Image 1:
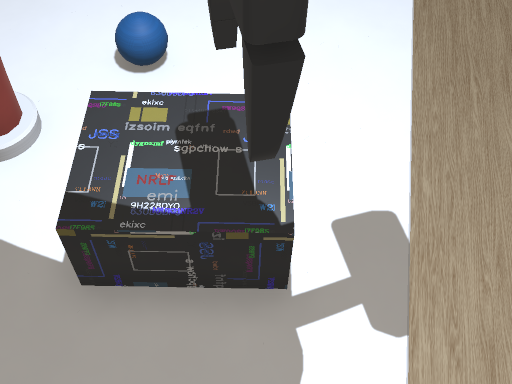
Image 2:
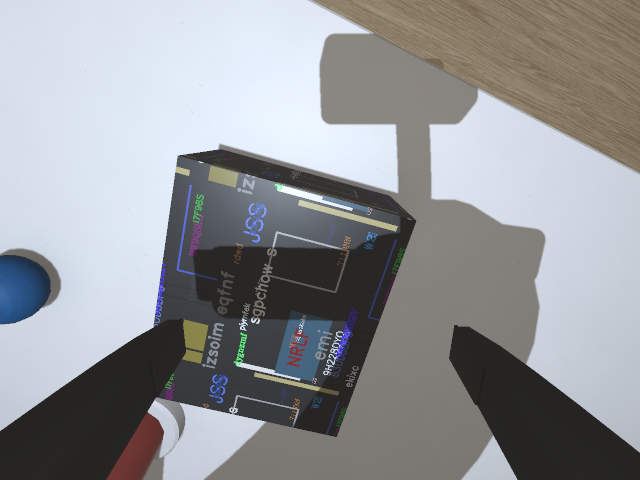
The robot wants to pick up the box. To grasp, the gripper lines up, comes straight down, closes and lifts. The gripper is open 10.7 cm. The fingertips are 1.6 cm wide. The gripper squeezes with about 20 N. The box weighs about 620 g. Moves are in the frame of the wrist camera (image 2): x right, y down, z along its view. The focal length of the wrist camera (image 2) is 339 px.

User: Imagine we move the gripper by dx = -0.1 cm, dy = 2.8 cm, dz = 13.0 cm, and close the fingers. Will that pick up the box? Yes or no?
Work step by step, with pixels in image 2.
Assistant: Open fingertips: (249, 324) and (385, 327)
Their height above the table: 6.4 cm
Way in: a finger hits the box at (240, 352).
Answer: No

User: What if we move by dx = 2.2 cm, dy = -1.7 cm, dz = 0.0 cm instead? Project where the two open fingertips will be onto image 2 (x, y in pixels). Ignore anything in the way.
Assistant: (239, 294) and (505, 300)

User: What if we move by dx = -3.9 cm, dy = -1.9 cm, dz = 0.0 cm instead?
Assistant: (87, 287) and (354, 293)

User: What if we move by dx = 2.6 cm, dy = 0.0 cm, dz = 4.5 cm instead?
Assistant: (267, 311) and (467, 316)

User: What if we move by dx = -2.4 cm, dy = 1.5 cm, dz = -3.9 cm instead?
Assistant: (47, 425) and (420, 434)

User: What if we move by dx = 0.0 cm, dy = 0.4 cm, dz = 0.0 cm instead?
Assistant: (185, 346) and (452, 352)

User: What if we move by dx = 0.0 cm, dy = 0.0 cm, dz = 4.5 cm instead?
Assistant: (218, 311) and (418, 316)

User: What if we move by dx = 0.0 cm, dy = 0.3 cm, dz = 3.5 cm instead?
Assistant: (212, 321) and (424, 326)
